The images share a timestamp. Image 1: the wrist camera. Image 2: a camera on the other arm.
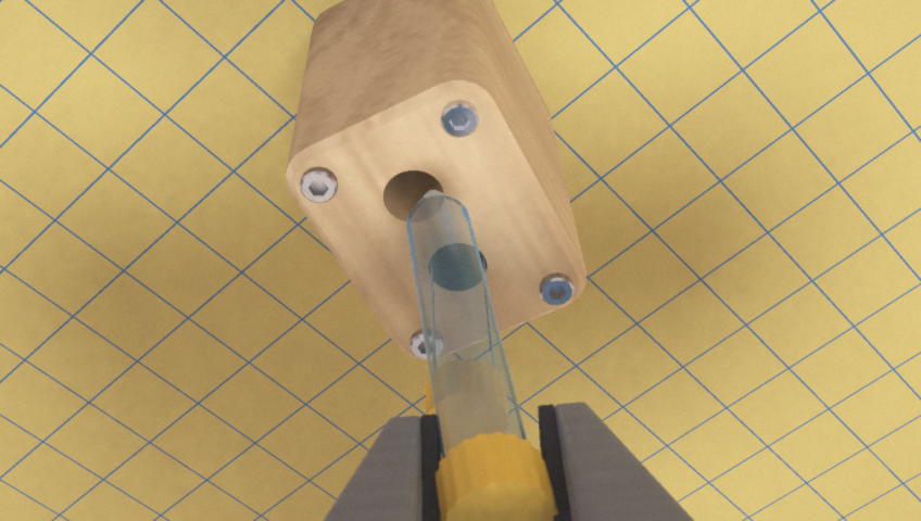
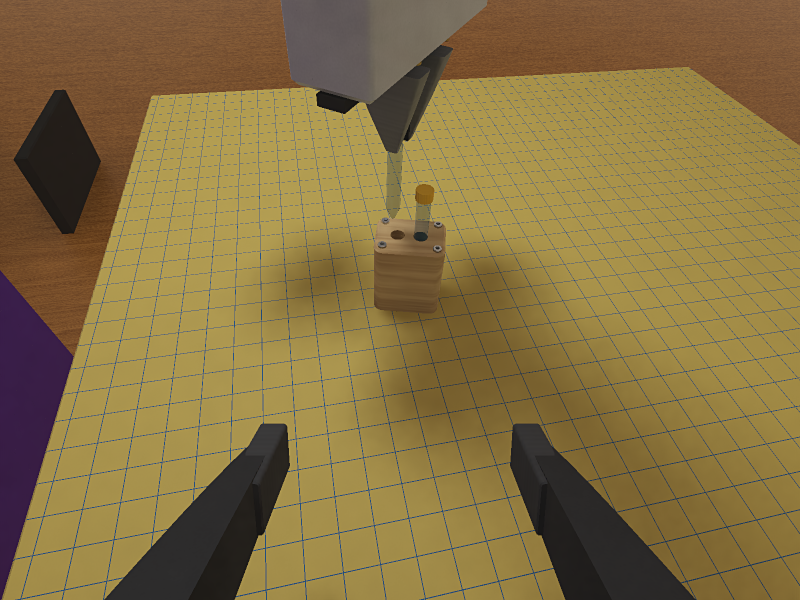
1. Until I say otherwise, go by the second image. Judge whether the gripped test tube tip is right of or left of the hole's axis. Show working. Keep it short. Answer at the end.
Leading end at [392, 217], hole at [397, 234]
Gap along the axis ≈ 9.7 mm
Pushed straight in, it lands at [392, 229]
Its miss has a component of 5.5 px left
Scale that way ≈ 1.51 px/mm
Offset = 5.5 / 1.51 = 3.6 mm
So: Left
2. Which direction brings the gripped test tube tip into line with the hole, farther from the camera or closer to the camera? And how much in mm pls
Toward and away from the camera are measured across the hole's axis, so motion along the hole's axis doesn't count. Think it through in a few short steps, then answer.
The second image: leading end at [392, 217], hole at [397, 234]
The first image: leading end at [432, 196], hole at [413, 196]
Let g be the gap along the axis, d the offset away from the second image's camera, and s the offset to the right in the second image
s ≈ -3.6 mm
In the second image it looks 10.9 mm out along the axis: 0.76 g + 0.65 d + 0.01 s = 10.9
In the first image it looks 0.0 mm out along the axis: 0.52 g - 0.44 d + 0.74 s = 0.0
Solving: g = 9.7 mm, d = 5.4 mm
So: 5.4 mm closer
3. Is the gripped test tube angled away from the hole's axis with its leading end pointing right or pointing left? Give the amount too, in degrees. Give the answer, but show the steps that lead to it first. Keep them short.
Leading end at [392, 217]
30 mm back along its center line: [394, 175]
If it were straight, that would be at [394, 178]
The difference has a component of 0.0 px right
At about 1.66 px/mm, that's 0.0 / 1.66 = 0.0 mm
Its tail end leans asin(0.0 / 30) = 0° that way
So: 0°
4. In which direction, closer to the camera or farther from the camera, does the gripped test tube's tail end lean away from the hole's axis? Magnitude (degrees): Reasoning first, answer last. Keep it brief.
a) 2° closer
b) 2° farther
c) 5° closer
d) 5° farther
Leading end at [392, 217]
30 mm back along its center line: [394, 175]
If it were straight, that would be at [394, 178]
The difference has a component of 2.7 px farther from the camera
At about 0.96 px/mm, that's 2.7 / 0.96 = 2.8 mm
Its tail end leans asin(2.8 / 30) = 5° that way, so its leading end points closer to the camera
So: d
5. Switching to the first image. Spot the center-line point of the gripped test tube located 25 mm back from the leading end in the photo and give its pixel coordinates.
[452, 289]
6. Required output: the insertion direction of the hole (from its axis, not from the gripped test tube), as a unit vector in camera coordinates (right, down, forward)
[-0.04, -0.56, 0.83]
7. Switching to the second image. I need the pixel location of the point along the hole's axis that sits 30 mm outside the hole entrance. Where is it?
[399, 197]
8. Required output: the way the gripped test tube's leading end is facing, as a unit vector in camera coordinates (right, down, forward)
[-0.04, 0.73, 0.69]
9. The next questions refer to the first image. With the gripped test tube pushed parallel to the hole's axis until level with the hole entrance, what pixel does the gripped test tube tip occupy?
[431, 163]
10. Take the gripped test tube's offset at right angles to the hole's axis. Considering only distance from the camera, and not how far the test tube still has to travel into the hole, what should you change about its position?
Move it farther from the camera
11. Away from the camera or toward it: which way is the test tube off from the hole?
toward
